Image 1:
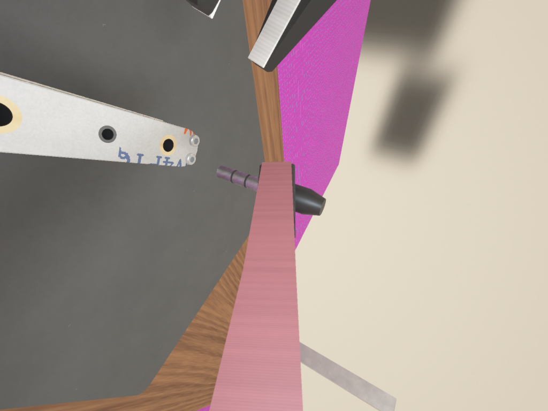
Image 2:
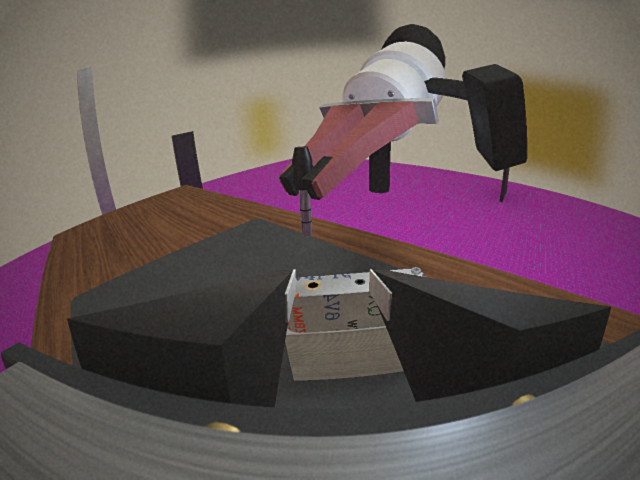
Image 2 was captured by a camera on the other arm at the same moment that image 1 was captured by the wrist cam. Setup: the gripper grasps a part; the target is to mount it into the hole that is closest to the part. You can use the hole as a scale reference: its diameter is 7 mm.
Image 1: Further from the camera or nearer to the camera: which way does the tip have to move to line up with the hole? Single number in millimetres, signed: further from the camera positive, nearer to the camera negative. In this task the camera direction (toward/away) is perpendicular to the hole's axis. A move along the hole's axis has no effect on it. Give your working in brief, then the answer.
Image 1: tip at (219, 171), hole at (168, 145)
Image 2: tip at (307, 235), hole at (313, 285)
Let g be the gap along the axis, d the offset away from image 1's camera, and s the offset downward in image 1
s ≈ 3.8 mm
In image 1 it looks 24.6 mm out along the axis: 0.68 g + 0.73 d - 0.01 s = 24.6
In image 2 it looks -0.5 mm across the axis (right is positive): -0.98 d + 0.2 s = -0.5
Solving: g = 34.9 mm, d = 1.3 mm
Answer: -1.3
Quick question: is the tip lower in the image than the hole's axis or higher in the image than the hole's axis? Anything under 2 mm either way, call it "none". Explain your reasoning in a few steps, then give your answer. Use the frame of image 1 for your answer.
Tip at (219, 171), hole at (168, 145)
Gap along the axis ≈ 34.6 mm
Pushed straight in, it lands at (168, 152)
Its miss has a component of 7.1 px toward the bottom of the picture
Scale that way ≈ 1.87 px/mm
Offset = 7.1 / 1.87 = 3.8 mm
Answer: Lower
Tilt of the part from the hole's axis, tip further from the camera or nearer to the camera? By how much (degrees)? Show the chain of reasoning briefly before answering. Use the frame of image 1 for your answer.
If it were straight, the part would be seen about 55° from end-on
It's seen about 54° from end-on
Its back end leans 55 - 54 = 1° nearer to the camera, so its tip points further from the camera
Answer: Further, 1°
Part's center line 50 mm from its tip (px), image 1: (315, 204)
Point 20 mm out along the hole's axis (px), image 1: (197, 155)
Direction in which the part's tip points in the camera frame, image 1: [-0.88, -0.33, 0.35]
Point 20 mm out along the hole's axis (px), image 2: (310, 258)
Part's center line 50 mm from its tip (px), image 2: (301, 152)
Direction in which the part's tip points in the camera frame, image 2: [0.05, 0.89, 0.45]
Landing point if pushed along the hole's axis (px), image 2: (312, 281)
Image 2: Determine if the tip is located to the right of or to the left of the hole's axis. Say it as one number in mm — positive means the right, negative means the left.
-0.5
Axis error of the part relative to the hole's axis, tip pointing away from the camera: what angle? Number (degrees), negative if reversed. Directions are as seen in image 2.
+1
